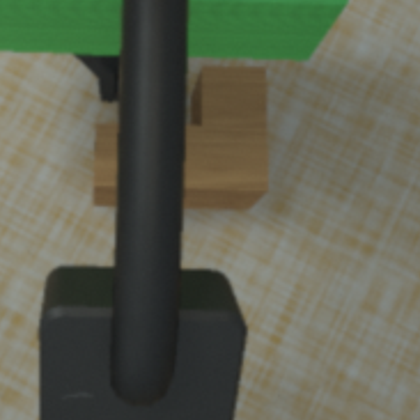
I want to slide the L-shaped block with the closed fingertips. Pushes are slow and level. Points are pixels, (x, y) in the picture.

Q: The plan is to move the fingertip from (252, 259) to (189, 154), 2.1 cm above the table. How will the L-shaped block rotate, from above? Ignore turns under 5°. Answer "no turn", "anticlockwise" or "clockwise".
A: no turn
